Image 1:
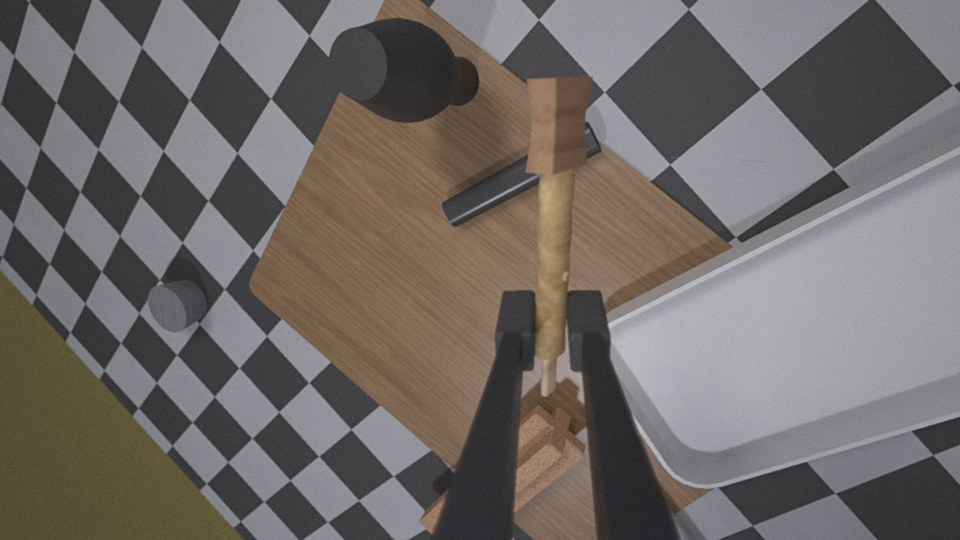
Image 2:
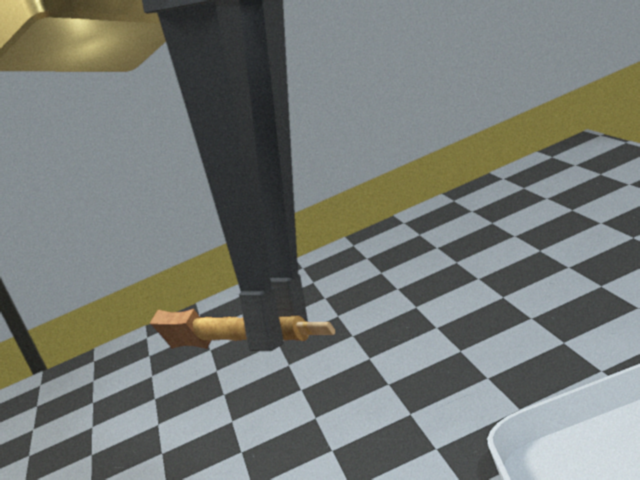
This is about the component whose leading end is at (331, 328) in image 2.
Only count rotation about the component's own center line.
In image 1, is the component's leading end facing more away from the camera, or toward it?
Away

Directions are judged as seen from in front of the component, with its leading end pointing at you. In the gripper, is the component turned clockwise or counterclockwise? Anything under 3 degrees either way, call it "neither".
Counterclockwise

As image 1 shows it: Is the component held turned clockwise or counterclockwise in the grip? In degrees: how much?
Clockwise, 32 degrees

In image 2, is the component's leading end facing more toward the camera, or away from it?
Toward

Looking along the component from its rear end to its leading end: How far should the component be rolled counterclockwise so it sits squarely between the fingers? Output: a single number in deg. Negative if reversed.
32

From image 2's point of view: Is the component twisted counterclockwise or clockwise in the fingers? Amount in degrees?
Counterclockwise, 32 degrees
